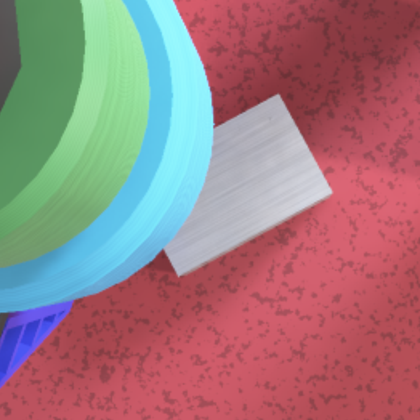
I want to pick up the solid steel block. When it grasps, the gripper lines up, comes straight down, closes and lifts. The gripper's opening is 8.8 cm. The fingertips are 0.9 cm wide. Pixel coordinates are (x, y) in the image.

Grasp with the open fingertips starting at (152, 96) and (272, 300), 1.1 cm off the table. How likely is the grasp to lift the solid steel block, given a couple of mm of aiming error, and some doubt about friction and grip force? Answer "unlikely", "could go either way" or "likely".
likely
